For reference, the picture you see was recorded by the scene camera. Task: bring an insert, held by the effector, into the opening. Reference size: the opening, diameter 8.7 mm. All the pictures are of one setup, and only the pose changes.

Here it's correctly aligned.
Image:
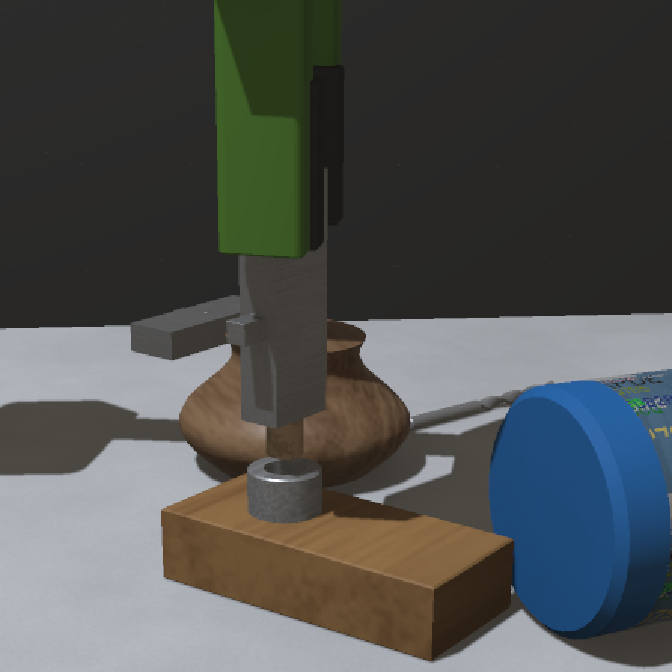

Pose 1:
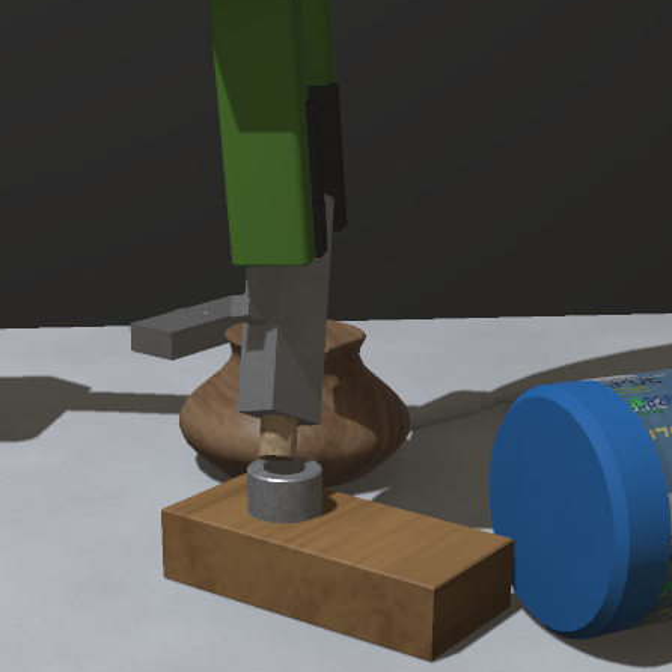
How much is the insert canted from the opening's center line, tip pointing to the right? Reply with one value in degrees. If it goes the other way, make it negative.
-4

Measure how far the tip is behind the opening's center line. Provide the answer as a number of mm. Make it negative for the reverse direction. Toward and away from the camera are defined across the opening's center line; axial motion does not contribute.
0

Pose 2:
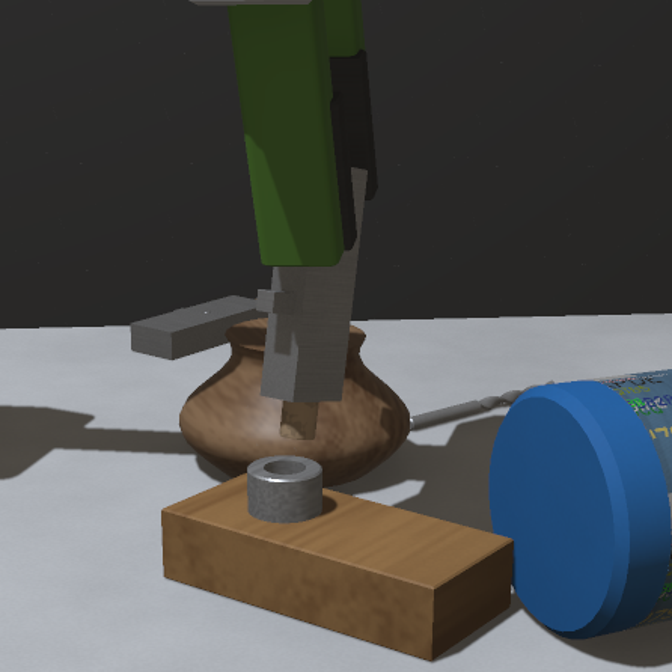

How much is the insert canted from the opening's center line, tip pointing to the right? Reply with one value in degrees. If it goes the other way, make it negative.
-6

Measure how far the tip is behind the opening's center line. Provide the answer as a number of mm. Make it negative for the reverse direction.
13

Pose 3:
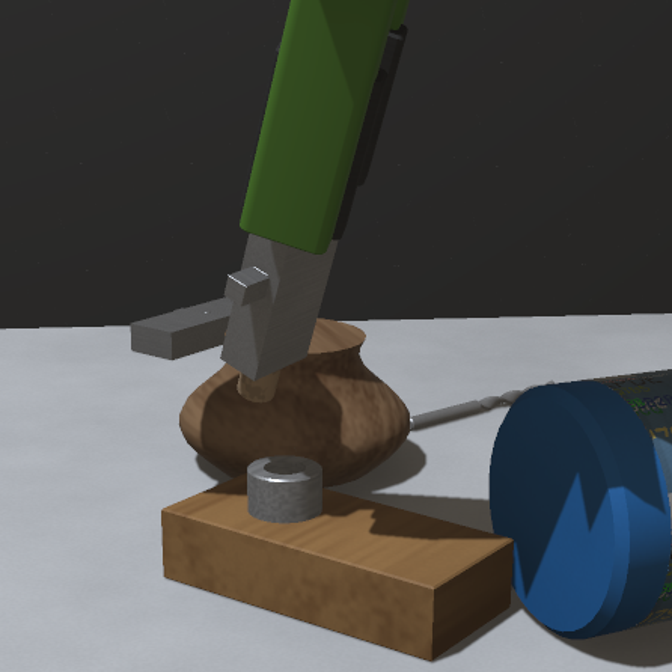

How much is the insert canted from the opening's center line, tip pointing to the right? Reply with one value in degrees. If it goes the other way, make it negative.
-13

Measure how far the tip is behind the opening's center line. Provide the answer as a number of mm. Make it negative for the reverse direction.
1

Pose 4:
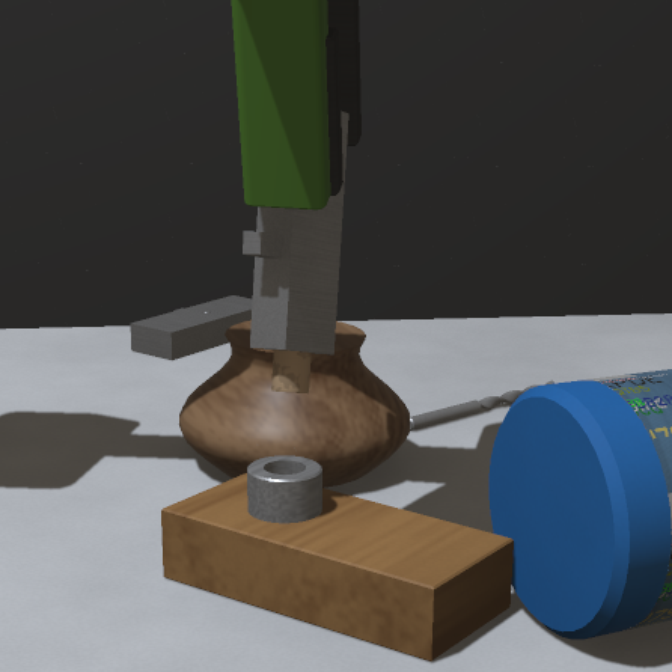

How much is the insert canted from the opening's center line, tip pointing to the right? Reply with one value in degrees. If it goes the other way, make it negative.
-4

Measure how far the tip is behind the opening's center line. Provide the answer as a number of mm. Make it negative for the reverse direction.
2

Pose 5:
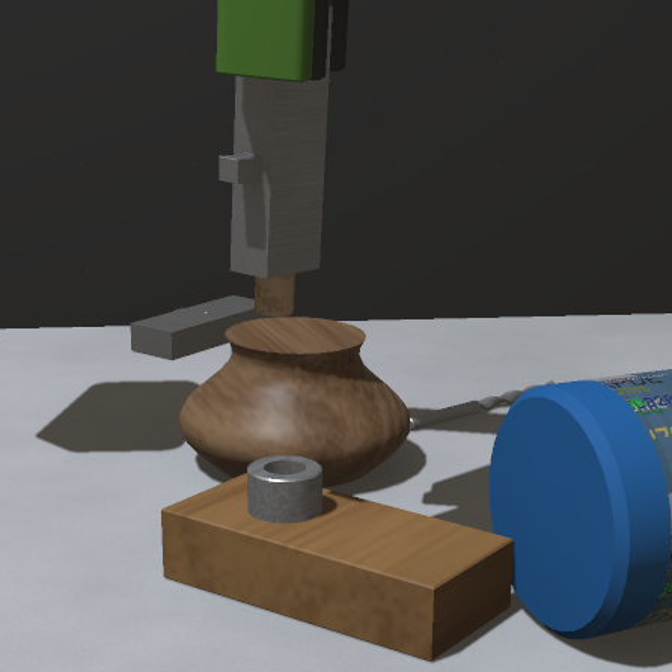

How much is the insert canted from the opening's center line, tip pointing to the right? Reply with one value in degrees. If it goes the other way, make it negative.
-3

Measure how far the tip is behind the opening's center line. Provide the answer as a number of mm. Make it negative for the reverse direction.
-3

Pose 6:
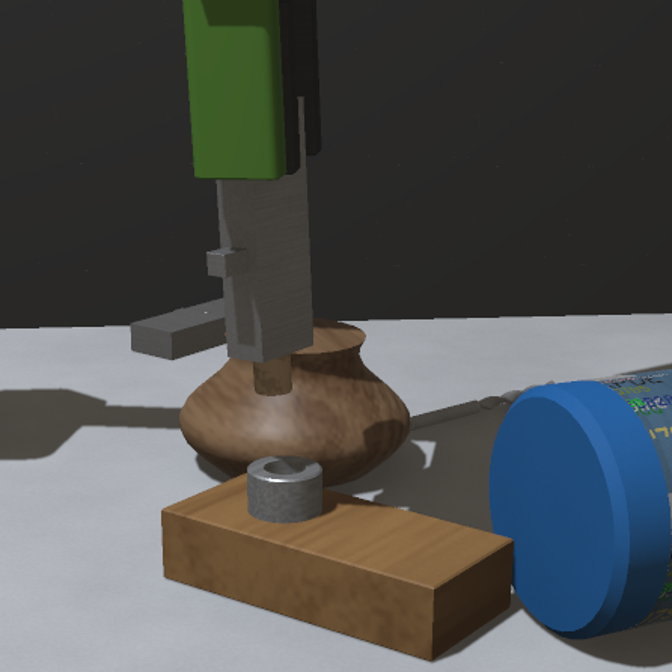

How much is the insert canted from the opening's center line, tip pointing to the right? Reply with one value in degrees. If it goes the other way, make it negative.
2

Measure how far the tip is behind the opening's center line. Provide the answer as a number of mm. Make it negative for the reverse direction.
2
